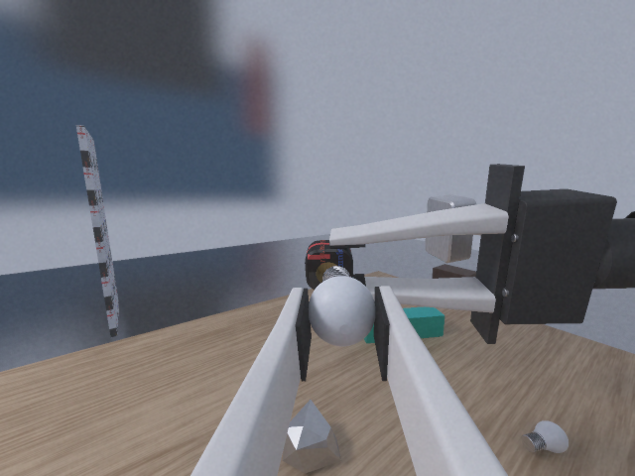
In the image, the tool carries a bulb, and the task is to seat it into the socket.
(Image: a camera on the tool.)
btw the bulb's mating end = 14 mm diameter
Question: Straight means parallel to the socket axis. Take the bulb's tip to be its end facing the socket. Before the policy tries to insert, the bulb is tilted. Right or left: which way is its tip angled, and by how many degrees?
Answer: Left, 3 degrees
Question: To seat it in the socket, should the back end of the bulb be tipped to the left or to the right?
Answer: left
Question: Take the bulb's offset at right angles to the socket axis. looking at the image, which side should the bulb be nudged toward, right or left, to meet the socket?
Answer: left
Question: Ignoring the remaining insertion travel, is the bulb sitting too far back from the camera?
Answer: No.
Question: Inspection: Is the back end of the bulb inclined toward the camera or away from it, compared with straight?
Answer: The back end is inclined 4° toward the camera.
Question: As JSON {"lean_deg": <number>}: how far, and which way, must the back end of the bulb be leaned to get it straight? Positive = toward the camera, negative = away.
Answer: {"lean_deg": -4}
